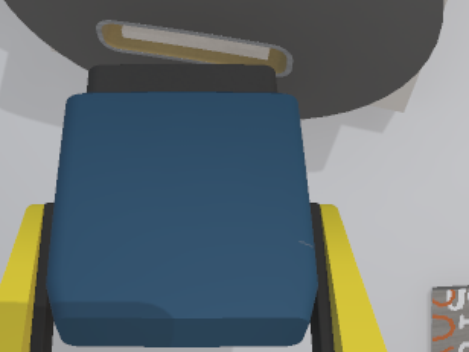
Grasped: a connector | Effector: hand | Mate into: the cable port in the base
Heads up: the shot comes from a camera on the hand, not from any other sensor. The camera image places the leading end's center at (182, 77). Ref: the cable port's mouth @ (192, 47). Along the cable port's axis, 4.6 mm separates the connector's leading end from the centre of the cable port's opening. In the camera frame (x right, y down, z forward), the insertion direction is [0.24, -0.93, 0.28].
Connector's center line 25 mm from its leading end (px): (182, 189)
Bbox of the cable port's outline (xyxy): [102, 24, 286, 73]
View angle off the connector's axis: 47 deg
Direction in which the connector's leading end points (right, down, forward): [0.00, -0.89, 0.46]
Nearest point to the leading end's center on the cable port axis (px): (186, 67)
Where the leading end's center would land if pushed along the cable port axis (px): (187, 57)

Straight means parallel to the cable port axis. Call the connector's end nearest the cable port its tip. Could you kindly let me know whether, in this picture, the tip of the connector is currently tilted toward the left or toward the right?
The tip is tilted toward the left.

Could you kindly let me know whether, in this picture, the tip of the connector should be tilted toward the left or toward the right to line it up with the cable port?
The tip should be tilted toward the right.

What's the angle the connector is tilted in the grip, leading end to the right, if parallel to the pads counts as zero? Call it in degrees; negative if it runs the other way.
0

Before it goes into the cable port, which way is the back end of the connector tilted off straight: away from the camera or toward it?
The back end is tilted 13° toward the camera.

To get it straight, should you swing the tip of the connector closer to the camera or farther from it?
closer

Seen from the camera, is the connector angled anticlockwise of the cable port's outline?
No

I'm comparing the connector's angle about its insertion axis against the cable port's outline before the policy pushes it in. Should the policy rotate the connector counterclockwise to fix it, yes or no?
Yes.

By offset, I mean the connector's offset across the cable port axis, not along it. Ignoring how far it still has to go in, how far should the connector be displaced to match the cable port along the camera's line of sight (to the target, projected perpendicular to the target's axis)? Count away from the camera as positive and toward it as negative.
-3.7 mm

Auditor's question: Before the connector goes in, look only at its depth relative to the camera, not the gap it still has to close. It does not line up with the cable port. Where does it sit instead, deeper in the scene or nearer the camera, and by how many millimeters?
Deeper in the scene, 3.7 mm
